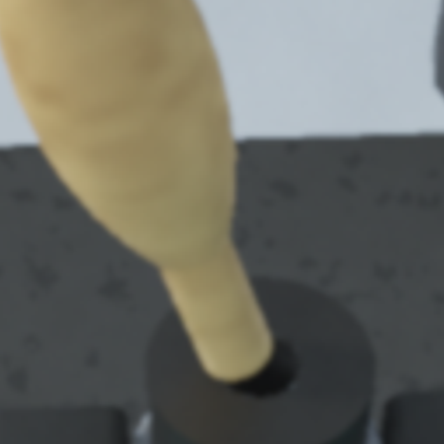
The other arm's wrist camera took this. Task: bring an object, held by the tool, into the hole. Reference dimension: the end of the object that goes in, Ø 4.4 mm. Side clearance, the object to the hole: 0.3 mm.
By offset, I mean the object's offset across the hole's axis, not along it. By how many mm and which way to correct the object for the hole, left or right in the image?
1.4 mm right
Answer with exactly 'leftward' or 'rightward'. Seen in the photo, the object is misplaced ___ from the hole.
leftward
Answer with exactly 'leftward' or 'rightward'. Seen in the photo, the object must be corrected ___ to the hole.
rightward
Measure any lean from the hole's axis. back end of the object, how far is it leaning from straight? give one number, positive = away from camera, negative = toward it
+5°
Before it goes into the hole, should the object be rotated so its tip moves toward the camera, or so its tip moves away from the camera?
It should be rotated so its tip moves away from the camera.
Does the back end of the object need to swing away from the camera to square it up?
No
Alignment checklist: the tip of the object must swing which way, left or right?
left
